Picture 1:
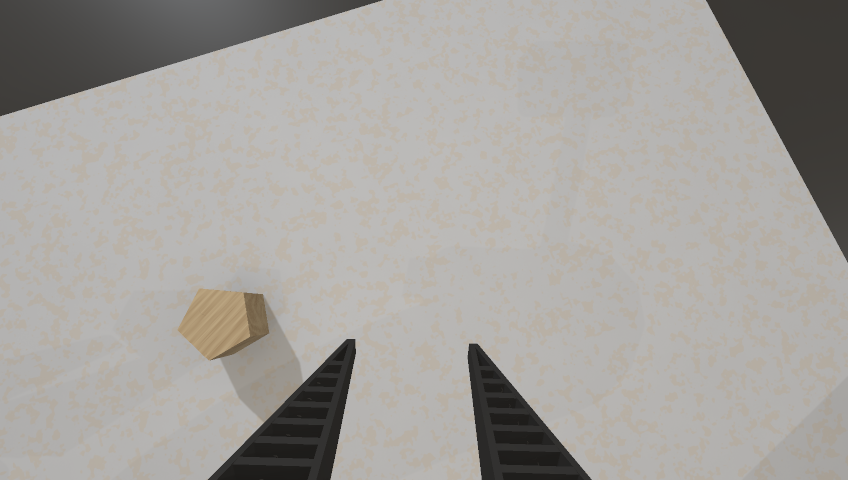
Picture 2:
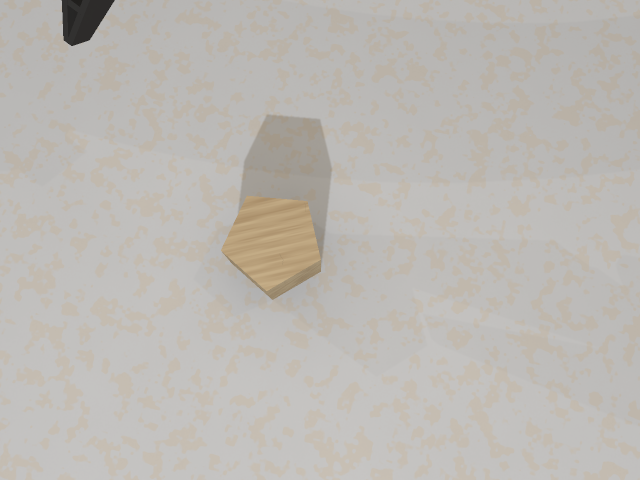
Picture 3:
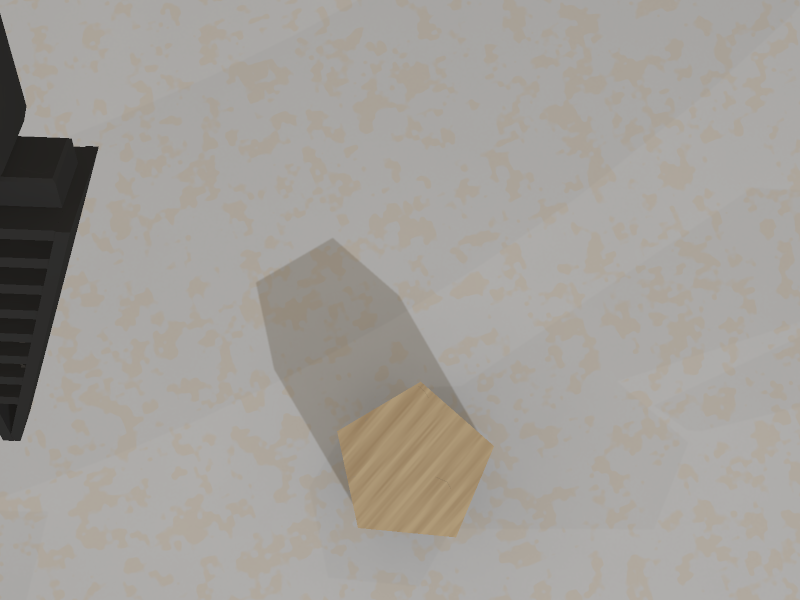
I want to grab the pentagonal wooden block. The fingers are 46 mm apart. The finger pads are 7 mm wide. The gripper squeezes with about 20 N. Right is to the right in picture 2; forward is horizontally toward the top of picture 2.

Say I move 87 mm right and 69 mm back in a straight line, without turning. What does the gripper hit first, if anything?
Nothing
